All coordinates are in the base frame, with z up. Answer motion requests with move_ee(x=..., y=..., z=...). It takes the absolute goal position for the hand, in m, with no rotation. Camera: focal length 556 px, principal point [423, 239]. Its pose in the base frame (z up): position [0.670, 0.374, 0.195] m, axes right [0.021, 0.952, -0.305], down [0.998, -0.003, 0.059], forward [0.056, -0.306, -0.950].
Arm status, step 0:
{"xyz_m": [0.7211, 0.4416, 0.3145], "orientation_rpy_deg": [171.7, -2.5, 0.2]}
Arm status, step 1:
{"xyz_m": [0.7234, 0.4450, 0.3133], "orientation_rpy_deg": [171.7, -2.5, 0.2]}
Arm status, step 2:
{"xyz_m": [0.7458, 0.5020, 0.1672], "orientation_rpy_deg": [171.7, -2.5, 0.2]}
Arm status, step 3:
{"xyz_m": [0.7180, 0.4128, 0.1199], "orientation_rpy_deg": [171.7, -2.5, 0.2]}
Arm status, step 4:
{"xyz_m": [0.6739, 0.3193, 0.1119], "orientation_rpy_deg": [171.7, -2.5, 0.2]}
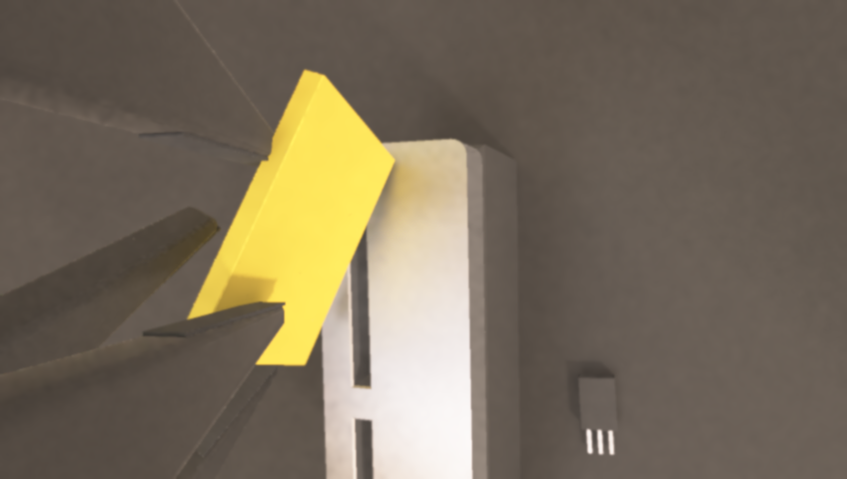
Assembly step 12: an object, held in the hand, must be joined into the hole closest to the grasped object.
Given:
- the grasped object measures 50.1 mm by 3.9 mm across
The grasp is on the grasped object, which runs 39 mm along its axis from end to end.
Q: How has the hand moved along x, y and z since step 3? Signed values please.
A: [-0.0441, -0.0935, -0.0080]

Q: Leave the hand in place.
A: move_ee(x=0.6739, y=0.3193, z=0.1119)

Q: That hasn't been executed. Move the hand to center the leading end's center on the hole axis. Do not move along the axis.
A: move_ee(x=0.6807, y=0.3192, z=0.1119)

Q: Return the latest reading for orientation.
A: [171.7, -2.5, 0.2]
